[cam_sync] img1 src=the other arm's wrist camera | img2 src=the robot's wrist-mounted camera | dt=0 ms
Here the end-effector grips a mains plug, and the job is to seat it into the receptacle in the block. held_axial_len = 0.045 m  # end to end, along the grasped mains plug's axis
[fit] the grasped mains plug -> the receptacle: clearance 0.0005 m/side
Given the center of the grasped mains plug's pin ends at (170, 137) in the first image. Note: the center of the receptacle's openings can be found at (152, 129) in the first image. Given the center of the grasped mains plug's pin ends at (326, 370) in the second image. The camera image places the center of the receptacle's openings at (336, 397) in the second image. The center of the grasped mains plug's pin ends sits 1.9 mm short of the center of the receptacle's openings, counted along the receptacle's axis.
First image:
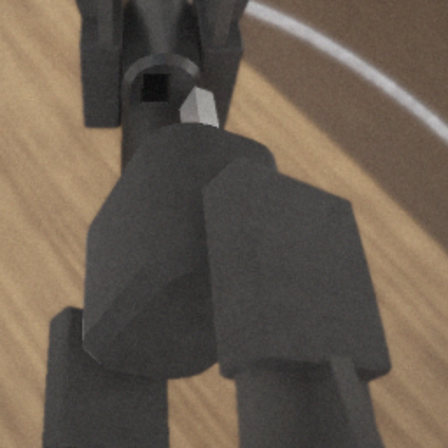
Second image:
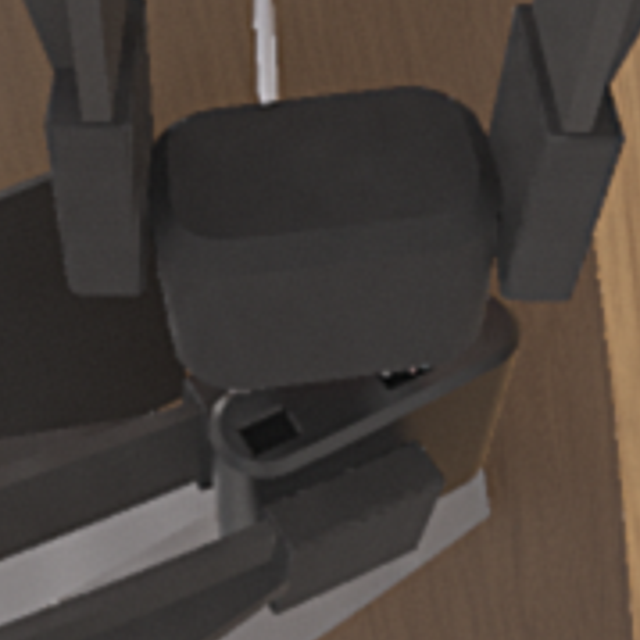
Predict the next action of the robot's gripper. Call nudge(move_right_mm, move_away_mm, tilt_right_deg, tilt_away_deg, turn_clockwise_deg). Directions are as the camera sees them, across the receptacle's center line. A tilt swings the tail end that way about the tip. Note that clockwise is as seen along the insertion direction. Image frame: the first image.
nudge(-3.7, -0.8, 0, 3, -22)
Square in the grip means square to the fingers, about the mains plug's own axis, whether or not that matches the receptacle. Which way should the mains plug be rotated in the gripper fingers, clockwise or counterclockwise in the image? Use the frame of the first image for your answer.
Clockwise
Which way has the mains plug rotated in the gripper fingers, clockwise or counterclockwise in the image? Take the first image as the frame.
Counterclockwise
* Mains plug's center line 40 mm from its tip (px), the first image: (185, 307)
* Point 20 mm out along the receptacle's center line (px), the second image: (343, 316)
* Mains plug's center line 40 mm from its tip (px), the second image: (322, 188)
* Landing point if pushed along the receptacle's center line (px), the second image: (326, 377)
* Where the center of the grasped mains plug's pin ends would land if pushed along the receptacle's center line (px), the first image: (170, 131)
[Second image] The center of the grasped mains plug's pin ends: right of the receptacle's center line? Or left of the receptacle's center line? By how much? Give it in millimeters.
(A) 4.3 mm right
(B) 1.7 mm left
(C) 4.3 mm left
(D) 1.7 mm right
B
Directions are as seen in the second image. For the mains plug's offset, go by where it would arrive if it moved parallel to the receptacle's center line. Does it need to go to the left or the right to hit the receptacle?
right
